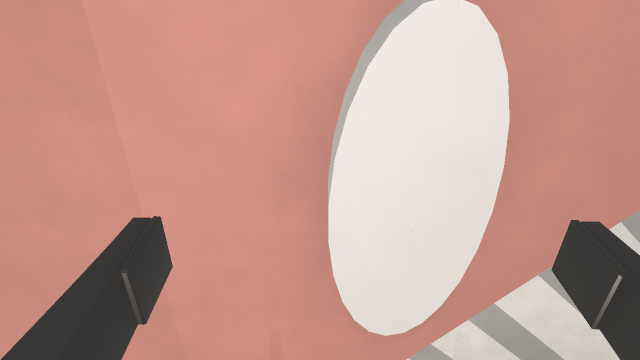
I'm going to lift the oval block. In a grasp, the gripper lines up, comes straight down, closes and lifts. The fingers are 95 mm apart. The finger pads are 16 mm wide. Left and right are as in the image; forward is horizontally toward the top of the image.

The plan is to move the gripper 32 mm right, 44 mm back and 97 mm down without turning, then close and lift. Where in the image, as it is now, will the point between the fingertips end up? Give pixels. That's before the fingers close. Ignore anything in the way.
(406, 187)

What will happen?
It's held firmly, and lifts cleanly.
